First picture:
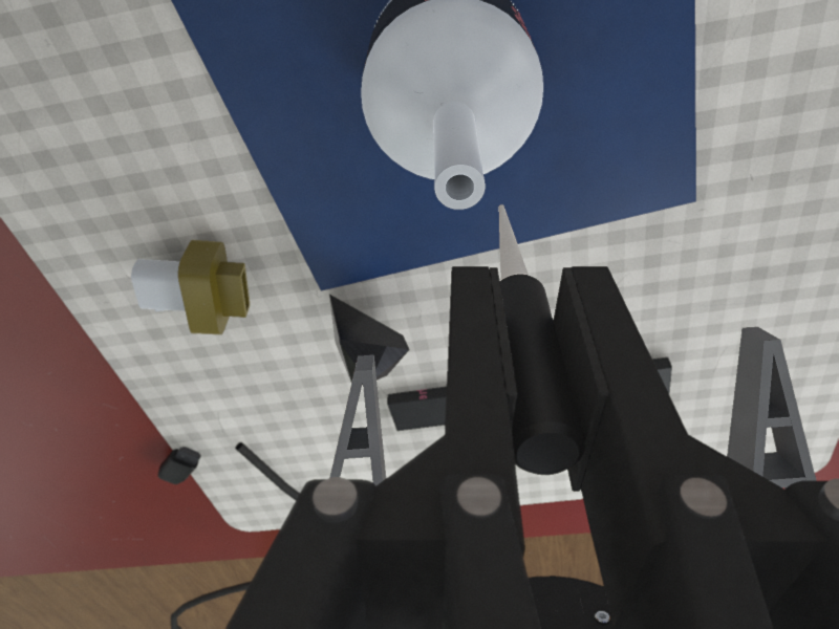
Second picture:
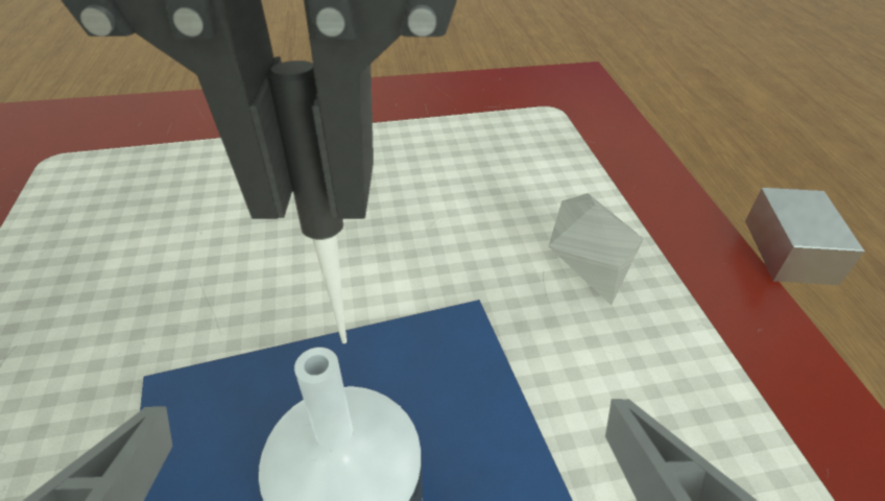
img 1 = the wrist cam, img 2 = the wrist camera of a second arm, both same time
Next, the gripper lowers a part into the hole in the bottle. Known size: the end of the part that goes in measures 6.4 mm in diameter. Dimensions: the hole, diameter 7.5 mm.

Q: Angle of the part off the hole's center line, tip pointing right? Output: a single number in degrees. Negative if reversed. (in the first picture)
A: 0
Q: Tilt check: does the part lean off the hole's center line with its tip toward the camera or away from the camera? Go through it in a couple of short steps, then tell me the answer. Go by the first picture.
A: If it were straight, the part would be seen about 31° from end-on
It's seen about 25° from end-on
Its rear end leans 31 - 25 = 6° toward the camera, so its tip points away from the camera
Answer: Away
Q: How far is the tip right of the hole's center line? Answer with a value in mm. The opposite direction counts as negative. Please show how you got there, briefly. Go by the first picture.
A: Tip at [501, 207], hole at [459, 187]
Gap along the axis ≈ 10.7 mm
Pushed straight in, it lands at [497, 185]
Its miss has a component of 37.5 px right
Scale that way ≈ 3.89 px/mm
Offset = 37.5 / 3.89 = 9.6 mm
Answer: 9.6
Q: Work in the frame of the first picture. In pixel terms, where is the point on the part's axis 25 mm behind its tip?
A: [510, 256]
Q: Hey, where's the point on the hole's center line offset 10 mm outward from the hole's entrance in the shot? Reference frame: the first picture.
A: [461, 207]
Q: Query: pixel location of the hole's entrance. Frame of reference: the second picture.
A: [316, 365]
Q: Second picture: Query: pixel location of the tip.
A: [344, 341]
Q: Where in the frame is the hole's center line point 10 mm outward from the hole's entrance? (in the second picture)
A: [311, 345]
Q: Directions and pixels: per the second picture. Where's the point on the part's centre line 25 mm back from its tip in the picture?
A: [331, 276]
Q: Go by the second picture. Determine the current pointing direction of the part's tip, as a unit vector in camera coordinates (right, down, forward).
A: [0.02, 0.79, 0.61]
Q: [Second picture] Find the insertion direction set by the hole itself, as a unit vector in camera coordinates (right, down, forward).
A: [0.00, 0.72, 0.69]
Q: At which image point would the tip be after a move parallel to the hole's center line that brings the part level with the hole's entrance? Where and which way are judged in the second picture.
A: [348, 363]
